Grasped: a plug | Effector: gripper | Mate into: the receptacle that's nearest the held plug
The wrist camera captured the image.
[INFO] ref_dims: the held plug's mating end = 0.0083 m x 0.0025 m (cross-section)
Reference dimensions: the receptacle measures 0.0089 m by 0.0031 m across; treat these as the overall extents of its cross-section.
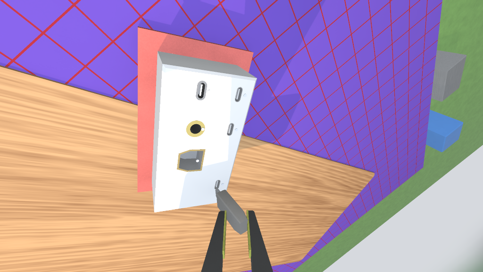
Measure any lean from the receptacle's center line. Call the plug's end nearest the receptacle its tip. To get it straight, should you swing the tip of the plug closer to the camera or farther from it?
closer
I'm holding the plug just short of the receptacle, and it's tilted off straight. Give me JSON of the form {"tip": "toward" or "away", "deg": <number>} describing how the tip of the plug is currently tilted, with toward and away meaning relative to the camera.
{"tip": "away", "deg": 4}
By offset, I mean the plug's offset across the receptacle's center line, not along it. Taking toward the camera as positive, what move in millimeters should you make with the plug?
4.1 mm
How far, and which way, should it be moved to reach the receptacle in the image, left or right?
2.5 mm right
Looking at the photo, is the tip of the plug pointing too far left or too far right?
It's pointing too far left.
